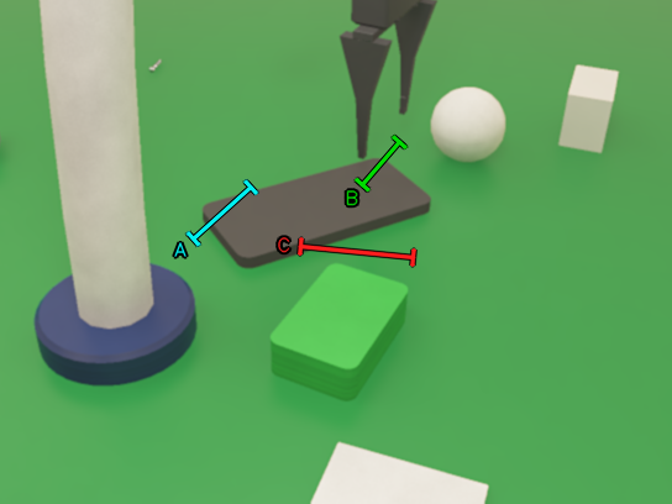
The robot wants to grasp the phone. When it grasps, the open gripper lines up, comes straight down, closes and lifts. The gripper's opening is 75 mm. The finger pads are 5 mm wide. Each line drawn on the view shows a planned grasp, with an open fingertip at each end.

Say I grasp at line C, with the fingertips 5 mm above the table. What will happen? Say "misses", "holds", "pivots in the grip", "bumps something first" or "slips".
bumps something first
